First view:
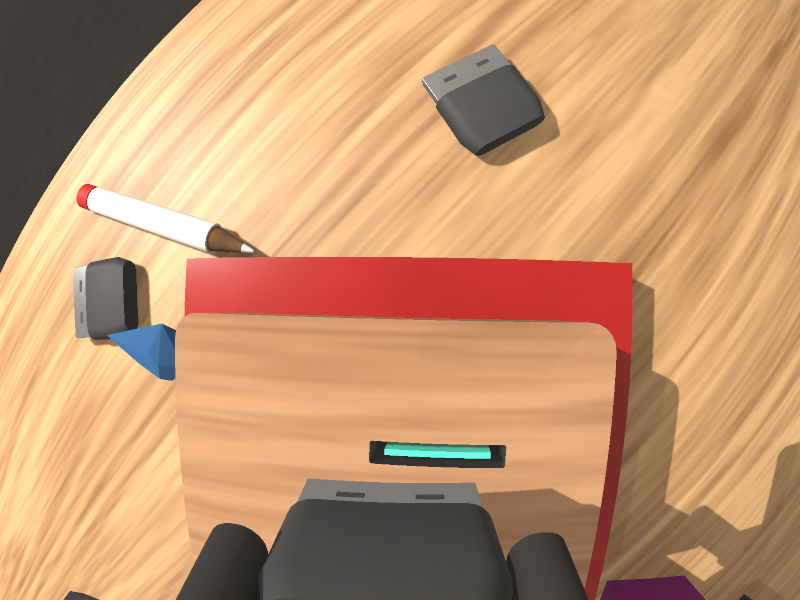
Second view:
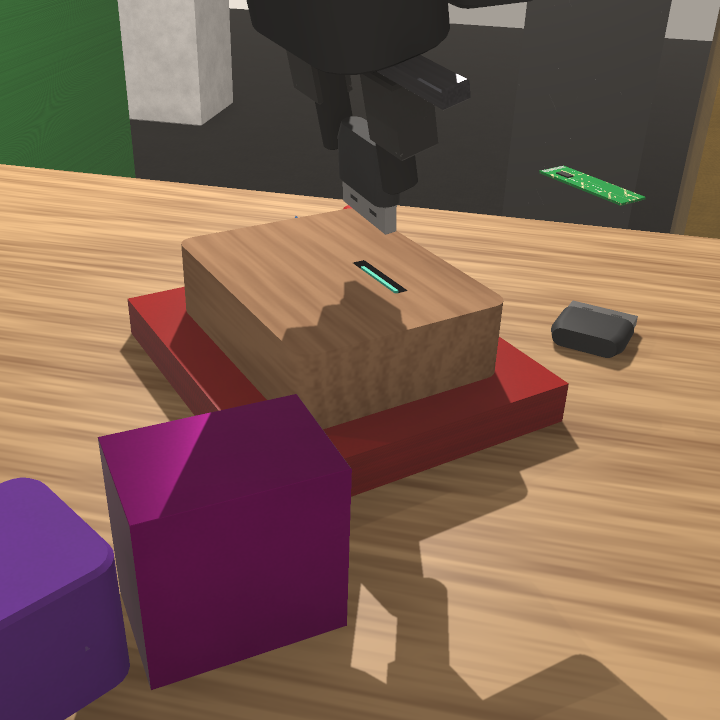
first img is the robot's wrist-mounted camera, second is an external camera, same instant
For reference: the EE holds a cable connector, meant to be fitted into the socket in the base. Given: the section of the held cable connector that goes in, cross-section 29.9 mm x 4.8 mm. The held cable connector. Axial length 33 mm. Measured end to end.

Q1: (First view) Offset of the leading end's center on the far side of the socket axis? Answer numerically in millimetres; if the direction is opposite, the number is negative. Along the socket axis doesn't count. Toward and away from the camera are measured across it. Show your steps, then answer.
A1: The first view: leading end at [390, 493], socket at [437, 455]
The second view: leading end at [369, 215], socket at [379, 276]
Let g be the gap along the axis, d the offset away from the first view's camera, and s the offset to the right in the first view
s ≈ -7.5 mm
In the first view it looks 7.5 mm out along the axis: 0.32 g + 0.94 d + 0.11 s = 7.5
In the second view it looks 21.8 mm out along the axis: 0.91 g - 0.18 d - 0.38 s = 21.8
Solving: g = 21.2 mm, d = 1.7 mm
Answer: 1.7
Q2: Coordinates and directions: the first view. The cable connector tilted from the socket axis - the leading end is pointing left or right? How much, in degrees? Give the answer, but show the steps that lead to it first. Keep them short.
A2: Leading end at [390, 493]
20 mm back along its center line: [386, 563]
If it were straight, that would be at [372, 549]
The difference has a component of 16.4 px right
At about 7.35 px/mm, that's 16.4 / 7.35 = 2.2 mm
Its rear end leans asin(2.2 / 20) = 6° that way, so its leading end points left
Answer: 6° left
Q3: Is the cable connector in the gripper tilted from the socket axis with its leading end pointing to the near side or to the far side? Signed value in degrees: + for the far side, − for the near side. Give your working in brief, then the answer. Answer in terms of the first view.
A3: Leading end at [390, 493]
20 mm back along its center line: [386, 563]
If it were straight, that would be at [372, 549]
The difference has a component of 11.7 px to the far side
At about 5.82 px/mm, that's 11.7 / 5.82 = 2.0 mm
Its rear end leans asin(2.0 / 20) = 6° that way, so its leading end points to the near side
Answer: -6
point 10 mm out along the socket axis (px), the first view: [436, 471]
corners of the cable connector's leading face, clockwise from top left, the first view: [307, 477], [475, 481], [473, 504], [308, 500]
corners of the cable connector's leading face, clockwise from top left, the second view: [342, 201], [354, 197], [396, 231], [385, 235]
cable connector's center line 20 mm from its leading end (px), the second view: [368, 165]
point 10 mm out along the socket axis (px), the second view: [380, 251]
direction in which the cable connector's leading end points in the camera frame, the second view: [0.02, 0.78, 0.62]
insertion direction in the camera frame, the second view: [-0.03, 0.86, 0.50]
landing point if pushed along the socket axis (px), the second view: [367, 268]
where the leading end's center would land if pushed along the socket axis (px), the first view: [402, 456]
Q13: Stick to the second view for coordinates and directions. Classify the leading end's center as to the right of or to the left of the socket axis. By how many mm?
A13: 4.6 mm left
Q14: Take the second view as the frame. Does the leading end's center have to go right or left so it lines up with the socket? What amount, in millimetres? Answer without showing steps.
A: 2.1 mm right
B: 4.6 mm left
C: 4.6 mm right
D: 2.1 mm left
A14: C
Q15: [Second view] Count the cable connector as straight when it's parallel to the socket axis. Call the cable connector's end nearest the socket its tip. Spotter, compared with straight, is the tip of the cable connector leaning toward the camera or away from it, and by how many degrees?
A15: Away from the camera, 8°
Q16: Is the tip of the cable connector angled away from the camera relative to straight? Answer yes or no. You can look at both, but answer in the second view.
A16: yes
